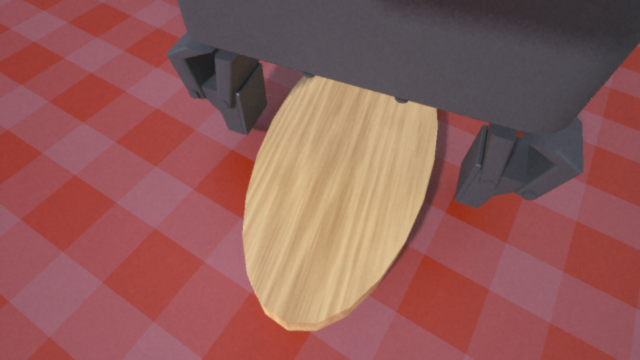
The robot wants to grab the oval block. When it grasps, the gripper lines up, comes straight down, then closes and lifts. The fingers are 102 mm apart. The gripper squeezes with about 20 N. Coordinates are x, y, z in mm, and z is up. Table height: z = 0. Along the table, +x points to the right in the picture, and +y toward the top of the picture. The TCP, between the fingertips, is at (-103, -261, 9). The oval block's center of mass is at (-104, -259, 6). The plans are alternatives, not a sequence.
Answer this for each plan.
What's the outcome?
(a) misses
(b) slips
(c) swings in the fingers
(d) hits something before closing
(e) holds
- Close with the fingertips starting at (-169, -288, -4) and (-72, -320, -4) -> d
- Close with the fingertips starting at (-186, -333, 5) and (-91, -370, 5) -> b
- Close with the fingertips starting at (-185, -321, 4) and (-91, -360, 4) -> b
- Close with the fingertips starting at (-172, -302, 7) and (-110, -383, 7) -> b
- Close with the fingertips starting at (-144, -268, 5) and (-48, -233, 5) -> d
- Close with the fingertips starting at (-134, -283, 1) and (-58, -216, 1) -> d
